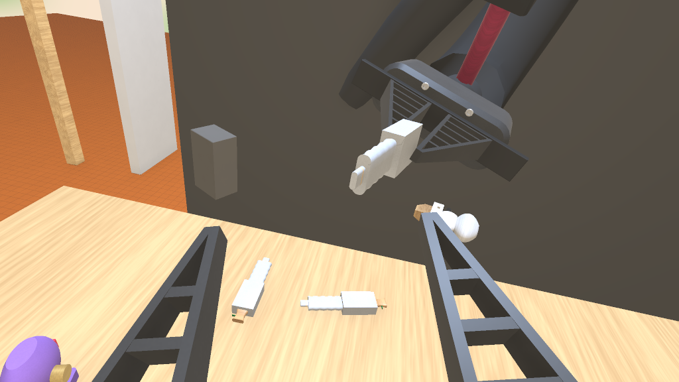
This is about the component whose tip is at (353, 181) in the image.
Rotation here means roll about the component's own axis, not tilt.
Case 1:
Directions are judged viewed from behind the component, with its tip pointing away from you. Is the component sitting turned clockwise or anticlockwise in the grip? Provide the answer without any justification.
Clockwise

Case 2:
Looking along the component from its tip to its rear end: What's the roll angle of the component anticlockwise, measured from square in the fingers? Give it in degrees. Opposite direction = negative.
17

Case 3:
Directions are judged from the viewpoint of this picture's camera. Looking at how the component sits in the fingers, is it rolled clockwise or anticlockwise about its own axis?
Anticlockwise

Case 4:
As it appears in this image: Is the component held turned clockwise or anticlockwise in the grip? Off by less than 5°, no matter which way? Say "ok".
Anticlockwise
